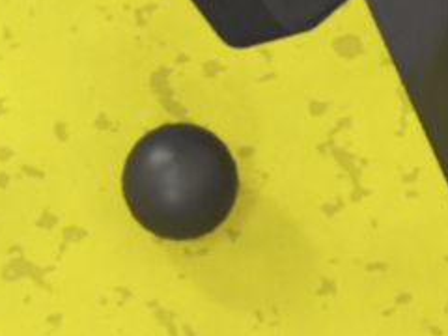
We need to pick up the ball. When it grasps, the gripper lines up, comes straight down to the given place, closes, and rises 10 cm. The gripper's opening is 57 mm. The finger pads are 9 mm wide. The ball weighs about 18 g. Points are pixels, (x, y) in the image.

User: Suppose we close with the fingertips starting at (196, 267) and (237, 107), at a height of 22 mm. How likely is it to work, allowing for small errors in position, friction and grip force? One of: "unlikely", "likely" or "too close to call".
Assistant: too close to call
